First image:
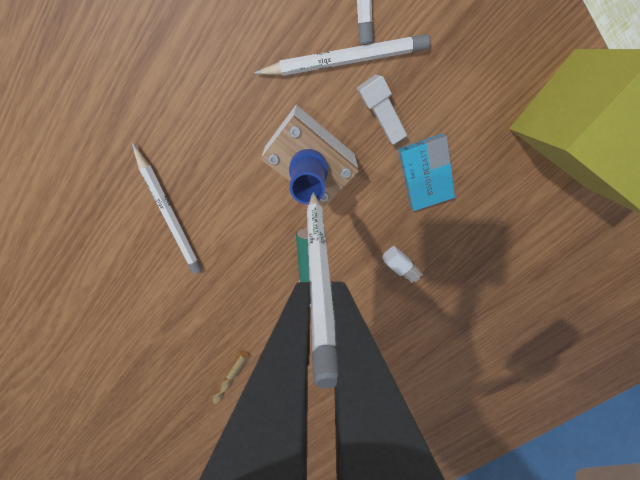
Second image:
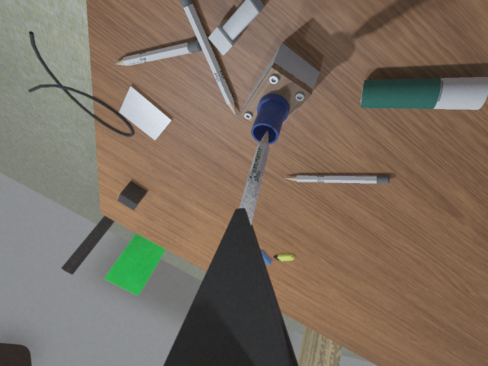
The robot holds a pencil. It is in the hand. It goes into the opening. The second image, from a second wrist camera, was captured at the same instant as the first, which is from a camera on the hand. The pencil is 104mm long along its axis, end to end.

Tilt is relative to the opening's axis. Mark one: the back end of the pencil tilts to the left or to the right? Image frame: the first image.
right
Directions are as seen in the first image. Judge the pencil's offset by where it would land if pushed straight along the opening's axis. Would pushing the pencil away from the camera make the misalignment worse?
Yes
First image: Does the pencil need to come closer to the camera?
Yes.
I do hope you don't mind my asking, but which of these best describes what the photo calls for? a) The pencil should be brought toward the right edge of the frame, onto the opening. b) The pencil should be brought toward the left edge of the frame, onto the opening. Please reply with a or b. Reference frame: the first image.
b
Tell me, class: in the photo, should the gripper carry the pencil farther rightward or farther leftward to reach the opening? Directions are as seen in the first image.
It should carry it farther leftward.
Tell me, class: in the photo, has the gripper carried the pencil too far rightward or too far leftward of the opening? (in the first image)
It has carried it too far rightward.
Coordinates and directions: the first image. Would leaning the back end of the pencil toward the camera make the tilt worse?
No
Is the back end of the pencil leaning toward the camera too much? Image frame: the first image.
No
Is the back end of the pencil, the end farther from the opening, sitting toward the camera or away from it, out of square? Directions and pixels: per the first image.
Away from it
